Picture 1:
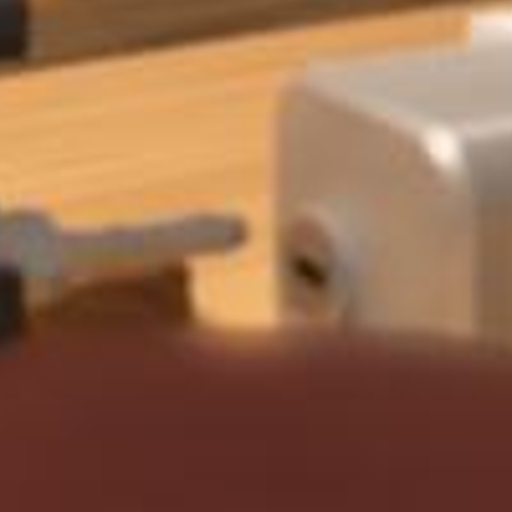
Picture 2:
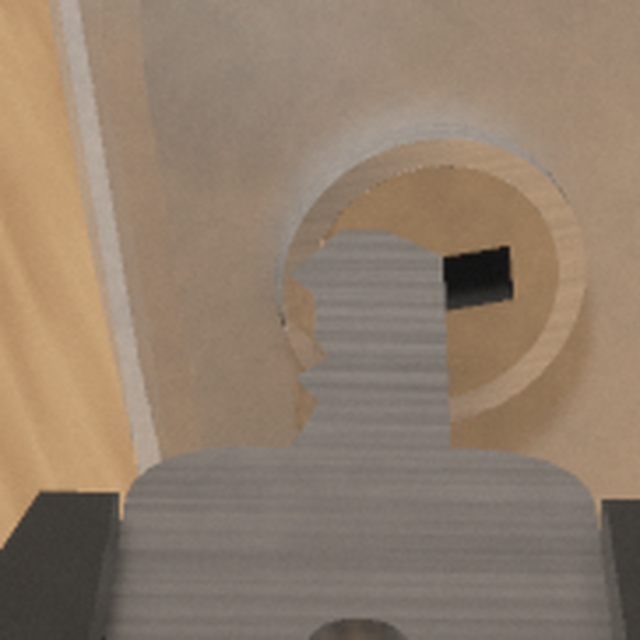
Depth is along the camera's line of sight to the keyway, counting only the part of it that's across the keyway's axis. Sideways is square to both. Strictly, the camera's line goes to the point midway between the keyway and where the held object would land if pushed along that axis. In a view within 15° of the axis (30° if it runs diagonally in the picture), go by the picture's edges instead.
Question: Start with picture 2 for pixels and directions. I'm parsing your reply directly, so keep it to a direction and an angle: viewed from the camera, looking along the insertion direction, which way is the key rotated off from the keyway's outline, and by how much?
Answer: clockwise 7°

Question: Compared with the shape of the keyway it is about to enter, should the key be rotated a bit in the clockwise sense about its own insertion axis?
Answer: No

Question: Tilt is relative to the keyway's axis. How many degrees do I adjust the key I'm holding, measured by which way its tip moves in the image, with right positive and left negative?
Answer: -10°

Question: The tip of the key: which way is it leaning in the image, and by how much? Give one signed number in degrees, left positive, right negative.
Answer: -10°

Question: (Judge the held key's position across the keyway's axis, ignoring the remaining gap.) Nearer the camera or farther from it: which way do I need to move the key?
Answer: Farther from it.

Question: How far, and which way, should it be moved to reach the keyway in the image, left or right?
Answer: 3 mm right

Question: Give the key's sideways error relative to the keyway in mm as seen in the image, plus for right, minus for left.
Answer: -3 mm

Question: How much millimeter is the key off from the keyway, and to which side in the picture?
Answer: 3 mm to the left
